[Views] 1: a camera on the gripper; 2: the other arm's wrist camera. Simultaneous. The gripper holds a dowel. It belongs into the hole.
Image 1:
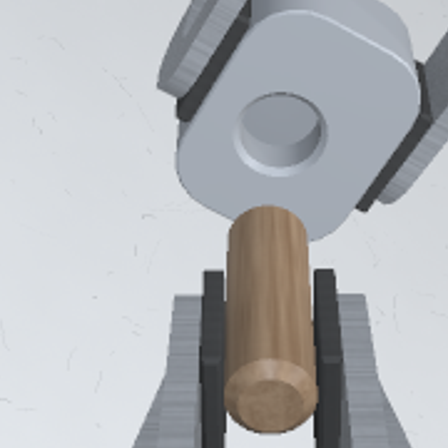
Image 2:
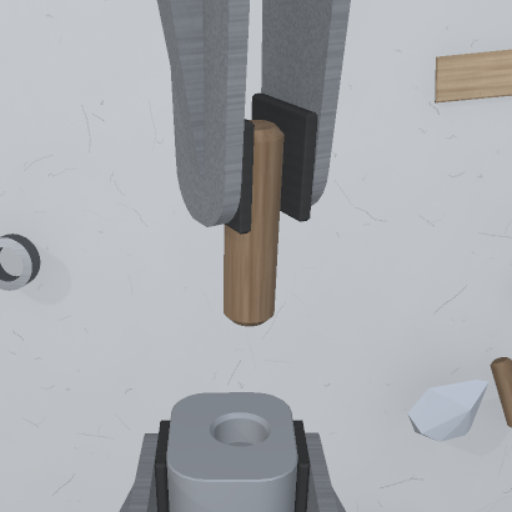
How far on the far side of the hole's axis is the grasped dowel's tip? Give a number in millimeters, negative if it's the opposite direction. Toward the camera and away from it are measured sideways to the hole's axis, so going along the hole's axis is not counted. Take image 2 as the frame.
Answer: +1.4
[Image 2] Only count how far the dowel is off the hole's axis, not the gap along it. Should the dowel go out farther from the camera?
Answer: No
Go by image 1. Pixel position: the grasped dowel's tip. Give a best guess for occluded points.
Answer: (267, 234)
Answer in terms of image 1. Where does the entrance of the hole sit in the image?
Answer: (280, 135)
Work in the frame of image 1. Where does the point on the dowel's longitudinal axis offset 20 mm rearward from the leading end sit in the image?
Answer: (269, 325)
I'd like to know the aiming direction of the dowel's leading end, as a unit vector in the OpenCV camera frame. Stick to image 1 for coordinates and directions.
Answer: [0.00, -0.55, 0.83]
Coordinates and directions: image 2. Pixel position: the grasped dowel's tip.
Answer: (248, 318)
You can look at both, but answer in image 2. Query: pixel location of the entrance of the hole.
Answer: (240, 428)
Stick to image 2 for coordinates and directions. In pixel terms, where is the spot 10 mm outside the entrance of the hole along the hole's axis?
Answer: (240, 387)
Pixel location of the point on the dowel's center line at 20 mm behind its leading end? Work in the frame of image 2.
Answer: (251, 215)
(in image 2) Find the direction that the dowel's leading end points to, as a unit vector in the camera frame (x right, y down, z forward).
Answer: [-0.01, 0.80, 0.60]
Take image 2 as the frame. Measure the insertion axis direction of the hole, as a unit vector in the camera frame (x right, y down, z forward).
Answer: [0.00, 0.82, 0.58]
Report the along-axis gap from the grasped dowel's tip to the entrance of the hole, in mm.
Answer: 24.6 mm
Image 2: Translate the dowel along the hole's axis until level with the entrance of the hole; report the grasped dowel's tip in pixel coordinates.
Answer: (246, 425)
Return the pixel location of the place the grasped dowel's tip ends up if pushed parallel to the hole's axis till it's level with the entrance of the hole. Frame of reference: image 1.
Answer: (266, 138)
